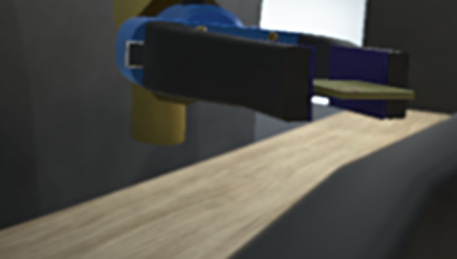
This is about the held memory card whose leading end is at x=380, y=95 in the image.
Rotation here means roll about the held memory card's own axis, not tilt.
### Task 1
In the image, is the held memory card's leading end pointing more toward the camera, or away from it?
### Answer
toward

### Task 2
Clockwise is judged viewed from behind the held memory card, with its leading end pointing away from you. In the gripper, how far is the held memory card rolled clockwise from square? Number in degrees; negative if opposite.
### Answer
0
